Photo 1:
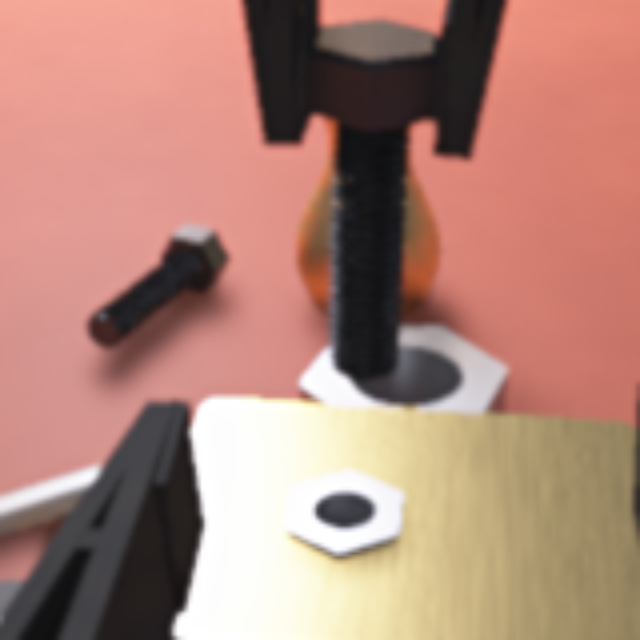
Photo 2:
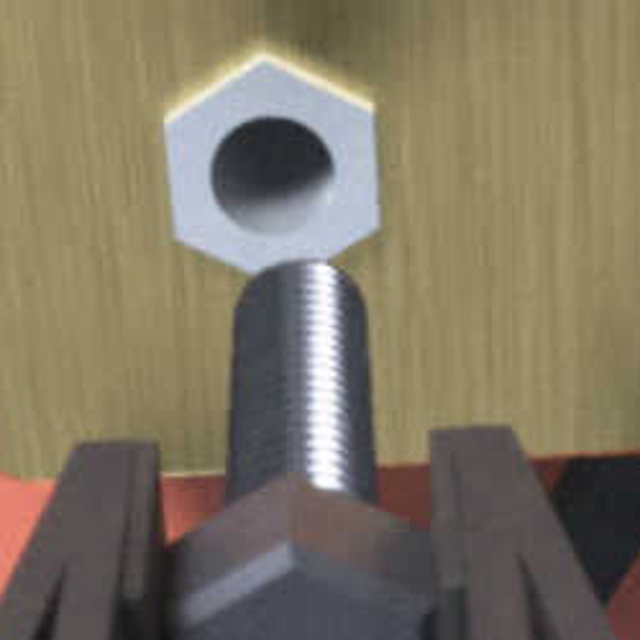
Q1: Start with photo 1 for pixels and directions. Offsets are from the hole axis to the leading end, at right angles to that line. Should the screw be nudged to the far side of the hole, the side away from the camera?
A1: Yes
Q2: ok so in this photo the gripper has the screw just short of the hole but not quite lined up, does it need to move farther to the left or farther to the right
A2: farther to the left
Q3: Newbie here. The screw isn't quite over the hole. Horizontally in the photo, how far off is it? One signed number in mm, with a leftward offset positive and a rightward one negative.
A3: -2.7 mm
